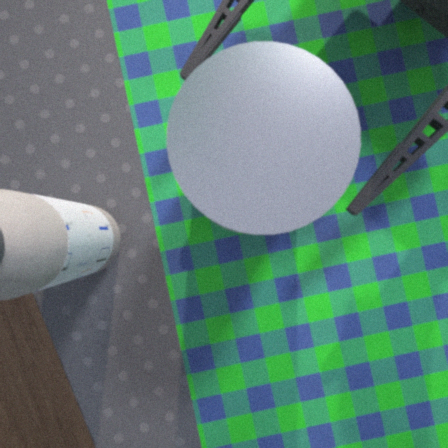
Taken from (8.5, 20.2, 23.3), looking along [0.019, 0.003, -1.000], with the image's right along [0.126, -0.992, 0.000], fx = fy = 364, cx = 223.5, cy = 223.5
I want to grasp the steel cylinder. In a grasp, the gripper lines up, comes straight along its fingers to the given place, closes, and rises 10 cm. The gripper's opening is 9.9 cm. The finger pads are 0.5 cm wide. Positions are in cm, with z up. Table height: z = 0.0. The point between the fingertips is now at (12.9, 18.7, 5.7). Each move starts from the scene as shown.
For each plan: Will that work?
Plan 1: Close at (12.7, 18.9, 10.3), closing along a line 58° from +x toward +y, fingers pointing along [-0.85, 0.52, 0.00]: No
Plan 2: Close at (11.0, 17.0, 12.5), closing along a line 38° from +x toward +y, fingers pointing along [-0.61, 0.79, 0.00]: No
